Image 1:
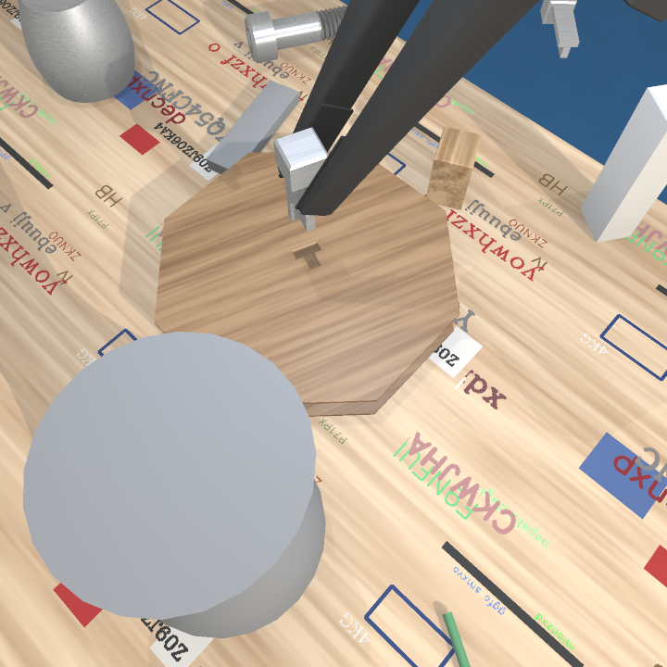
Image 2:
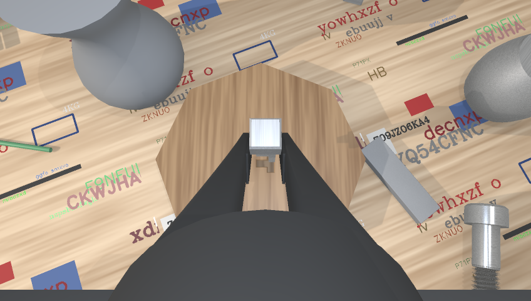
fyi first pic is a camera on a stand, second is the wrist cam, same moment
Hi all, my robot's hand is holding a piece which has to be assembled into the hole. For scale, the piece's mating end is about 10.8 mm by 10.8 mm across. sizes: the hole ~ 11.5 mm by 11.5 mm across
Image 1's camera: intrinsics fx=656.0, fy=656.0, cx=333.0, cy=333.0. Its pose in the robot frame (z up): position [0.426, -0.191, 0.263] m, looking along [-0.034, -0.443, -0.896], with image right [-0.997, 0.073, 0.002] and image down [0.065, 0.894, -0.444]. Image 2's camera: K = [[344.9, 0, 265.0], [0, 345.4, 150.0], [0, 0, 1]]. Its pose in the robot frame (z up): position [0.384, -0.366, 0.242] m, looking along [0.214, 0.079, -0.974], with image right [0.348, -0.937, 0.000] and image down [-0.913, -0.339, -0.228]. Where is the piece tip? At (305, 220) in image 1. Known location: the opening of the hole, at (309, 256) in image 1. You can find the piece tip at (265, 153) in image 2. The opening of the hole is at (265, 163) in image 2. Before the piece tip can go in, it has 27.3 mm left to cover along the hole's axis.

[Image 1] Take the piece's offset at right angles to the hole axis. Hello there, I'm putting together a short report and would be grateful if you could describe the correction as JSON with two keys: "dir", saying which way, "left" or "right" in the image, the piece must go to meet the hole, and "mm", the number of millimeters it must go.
{"dir": "right", "mm": 0.8}
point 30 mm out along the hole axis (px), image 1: (307, 215)
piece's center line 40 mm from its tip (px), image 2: (265, 134)
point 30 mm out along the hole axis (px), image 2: (265, 153)
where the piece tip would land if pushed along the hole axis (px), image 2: (265, 162)
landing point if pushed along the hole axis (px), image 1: (307, 257)
